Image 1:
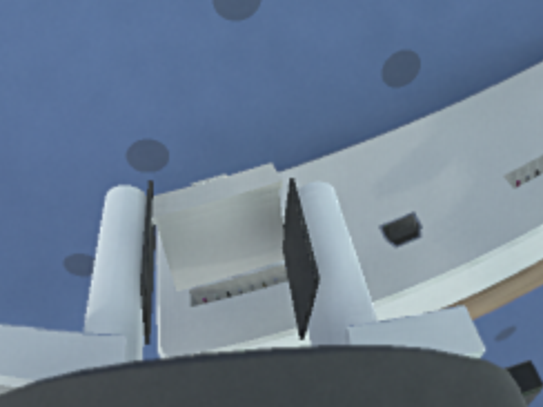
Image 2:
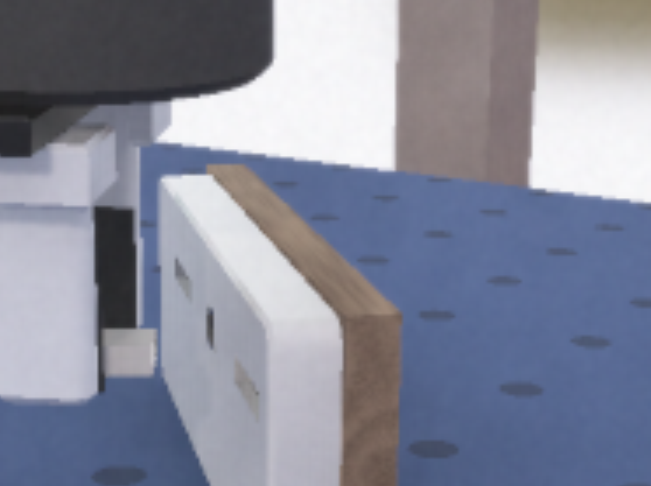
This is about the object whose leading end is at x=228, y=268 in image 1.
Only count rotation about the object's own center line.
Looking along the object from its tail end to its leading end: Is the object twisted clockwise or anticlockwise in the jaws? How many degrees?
Anticlockwise, 12 degrees
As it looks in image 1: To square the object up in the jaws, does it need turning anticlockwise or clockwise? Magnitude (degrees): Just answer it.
Clockwise, 12 degrees
